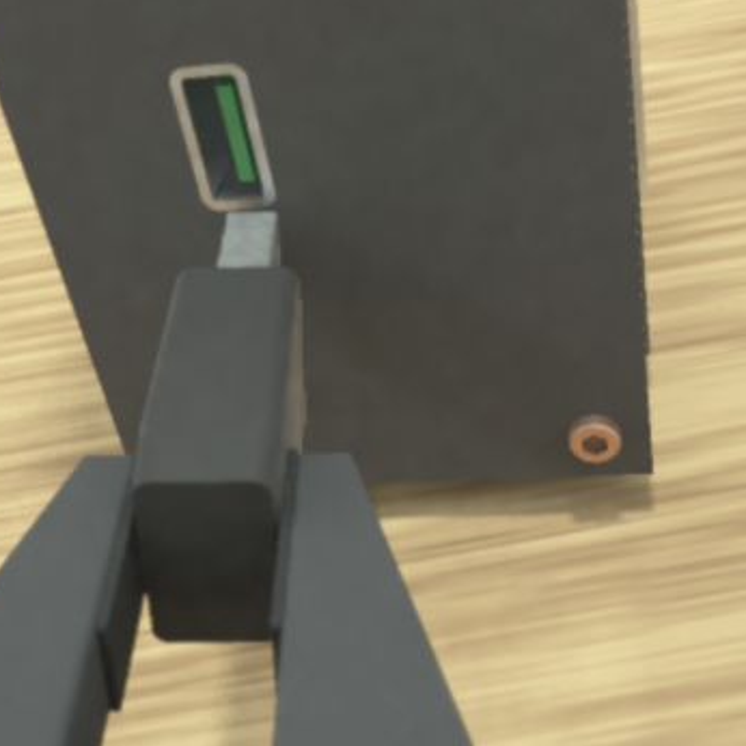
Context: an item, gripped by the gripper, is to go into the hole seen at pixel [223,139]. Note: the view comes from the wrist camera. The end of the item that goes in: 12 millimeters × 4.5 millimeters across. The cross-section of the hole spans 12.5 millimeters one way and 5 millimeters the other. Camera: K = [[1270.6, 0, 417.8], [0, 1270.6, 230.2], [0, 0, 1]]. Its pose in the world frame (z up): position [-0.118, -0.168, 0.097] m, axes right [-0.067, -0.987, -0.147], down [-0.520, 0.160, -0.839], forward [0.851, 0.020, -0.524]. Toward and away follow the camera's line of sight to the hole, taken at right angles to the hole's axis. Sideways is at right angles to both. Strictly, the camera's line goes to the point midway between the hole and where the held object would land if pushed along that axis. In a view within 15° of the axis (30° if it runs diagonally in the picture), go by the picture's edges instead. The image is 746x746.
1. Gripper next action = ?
Swing the item's back end 6 deg to the left and 4 deg further from the camera, pivoting on its tip. Turn it 9 deg anticlockwise, as seen from its back end. Move the item 7.2 mm to the left and 10.3 mm nearer to the camera. Then guide it straight in.

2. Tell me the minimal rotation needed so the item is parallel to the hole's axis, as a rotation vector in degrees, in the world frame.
[0, 0, -8]

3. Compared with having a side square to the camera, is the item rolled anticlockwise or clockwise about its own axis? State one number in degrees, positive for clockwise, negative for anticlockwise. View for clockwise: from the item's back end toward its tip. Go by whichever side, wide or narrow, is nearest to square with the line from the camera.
-11

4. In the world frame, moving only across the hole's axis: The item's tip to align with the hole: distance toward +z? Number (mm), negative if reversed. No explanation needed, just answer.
12.5

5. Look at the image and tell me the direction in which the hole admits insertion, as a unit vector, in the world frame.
[0.98, -0.18, 0.00]
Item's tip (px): (256, 266)
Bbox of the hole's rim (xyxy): [179, 73, 266, 202]
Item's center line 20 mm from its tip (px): (234, 405)
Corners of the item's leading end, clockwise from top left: (227, 211), (278, 210), (284, 319), (236, 319)
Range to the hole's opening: 11.4 cm
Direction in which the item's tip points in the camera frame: [-0.02, -0.52, 0.85]
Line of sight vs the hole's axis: 32 deg
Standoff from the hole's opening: 1.7 mm
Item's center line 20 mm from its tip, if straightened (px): (202, 409)
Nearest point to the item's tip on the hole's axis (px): (219, 149)
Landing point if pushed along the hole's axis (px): (260, 256)
